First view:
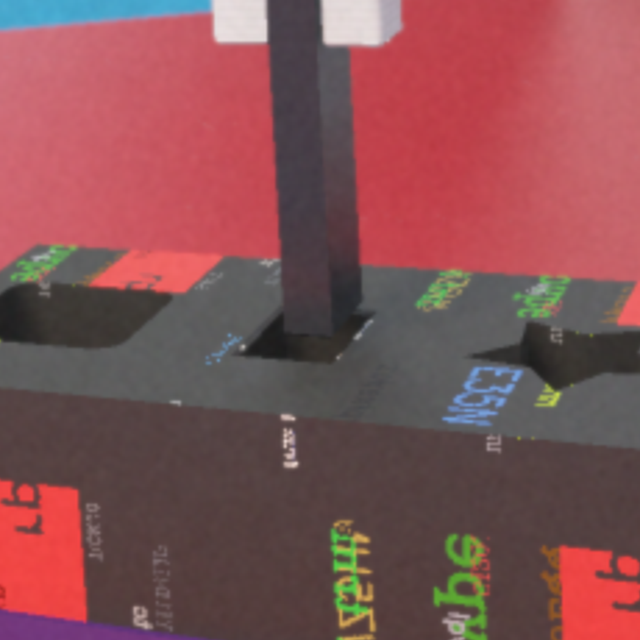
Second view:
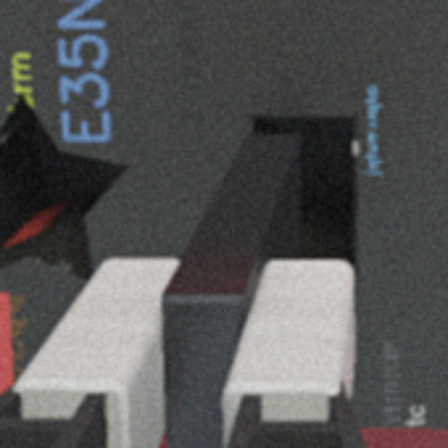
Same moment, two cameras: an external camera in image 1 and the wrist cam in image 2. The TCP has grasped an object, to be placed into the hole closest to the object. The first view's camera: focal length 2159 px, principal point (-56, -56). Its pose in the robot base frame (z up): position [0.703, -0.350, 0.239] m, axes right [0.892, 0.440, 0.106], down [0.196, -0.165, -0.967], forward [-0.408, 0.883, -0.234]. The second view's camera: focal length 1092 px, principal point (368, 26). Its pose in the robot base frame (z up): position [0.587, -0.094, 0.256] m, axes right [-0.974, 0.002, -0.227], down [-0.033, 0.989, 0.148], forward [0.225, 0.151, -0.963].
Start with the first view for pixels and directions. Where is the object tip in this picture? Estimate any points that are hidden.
(324, 319)
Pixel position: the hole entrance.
(305, 332)
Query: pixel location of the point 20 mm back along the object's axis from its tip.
(317, 190)
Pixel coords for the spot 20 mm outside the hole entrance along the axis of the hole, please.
(298, 205)
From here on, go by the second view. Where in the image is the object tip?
(275, 190)
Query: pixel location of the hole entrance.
(303, 199)
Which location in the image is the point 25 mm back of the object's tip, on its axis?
(251, 254)
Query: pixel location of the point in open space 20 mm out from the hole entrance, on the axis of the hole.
(290, 249)
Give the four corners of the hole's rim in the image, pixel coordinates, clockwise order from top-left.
(252, 119), (353, 120), (354, 278), (255, 277)
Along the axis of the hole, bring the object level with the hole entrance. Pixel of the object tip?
(277, 183)
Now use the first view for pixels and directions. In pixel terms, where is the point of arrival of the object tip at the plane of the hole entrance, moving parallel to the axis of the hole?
(325, 339)
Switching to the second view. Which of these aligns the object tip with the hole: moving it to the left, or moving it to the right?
right
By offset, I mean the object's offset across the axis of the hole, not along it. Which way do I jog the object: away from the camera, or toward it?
away
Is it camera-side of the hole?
Yes.
